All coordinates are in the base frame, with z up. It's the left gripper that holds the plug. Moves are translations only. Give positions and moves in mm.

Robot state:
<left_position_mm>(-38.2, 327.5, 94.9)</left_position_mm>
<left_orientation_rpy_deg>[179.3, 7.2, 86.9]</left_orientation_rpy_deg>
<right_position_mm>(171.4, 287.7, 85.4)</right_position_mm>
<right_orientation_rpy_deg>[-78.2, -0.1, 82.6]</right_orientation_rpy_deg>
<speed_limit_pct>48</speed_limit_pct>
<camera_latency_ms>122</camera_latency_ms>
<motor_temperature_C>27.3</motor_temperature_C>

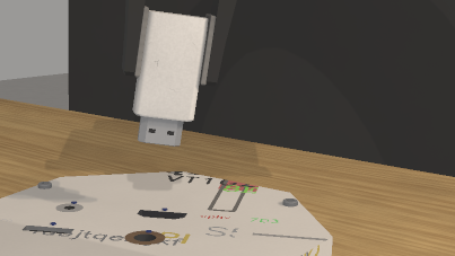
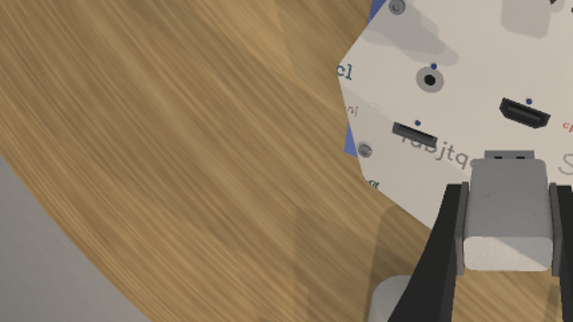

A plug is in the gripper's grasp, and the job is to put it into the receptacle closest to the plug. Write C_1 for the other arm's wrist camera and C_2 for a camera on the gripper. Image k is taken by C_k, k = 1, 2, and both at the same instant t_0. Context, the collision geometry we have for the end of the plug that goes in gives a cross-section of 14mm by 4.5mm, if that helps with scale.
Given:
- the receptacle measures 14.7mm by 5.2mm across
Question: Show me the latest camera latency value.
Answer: 122 ms
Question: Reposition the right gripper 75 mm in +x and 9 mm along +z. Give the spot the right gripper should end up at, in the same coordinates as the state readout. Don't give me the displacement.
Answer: (246.4, 287.7, 94.4)
